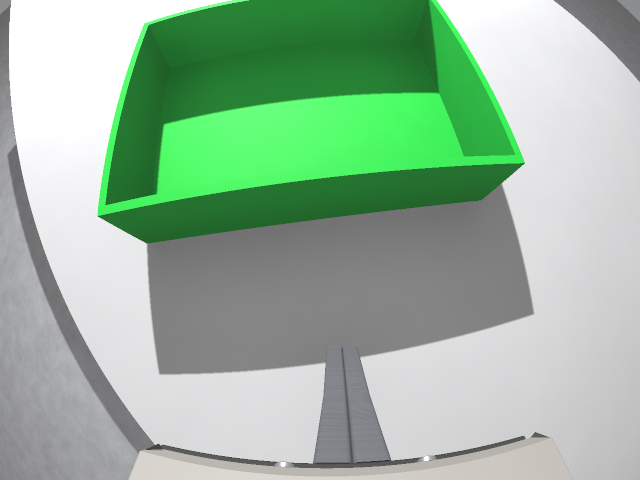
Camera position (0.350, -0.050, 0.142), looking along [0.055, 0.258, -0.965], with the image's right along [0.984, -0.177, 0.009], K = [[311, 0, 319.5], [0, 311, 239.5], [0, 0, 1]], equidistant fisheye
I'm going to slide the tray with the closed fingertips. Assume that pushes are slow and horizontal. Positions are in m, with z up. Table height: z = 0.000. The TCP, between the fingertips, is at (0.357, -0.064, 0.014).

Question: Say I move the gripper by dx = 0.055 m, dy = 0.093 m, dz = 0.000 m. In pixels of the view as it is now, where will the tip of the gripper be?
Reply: (412, 137)

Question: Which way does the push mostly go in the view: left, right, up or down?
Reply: up

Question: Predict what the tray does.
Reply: It slides, and turns counterclockwise by about 20° (seen from above).

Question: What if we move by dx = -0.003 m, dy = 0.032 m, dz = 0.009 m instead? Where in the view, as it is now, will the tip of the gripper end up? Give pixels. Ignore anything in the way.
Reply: (320, 276)
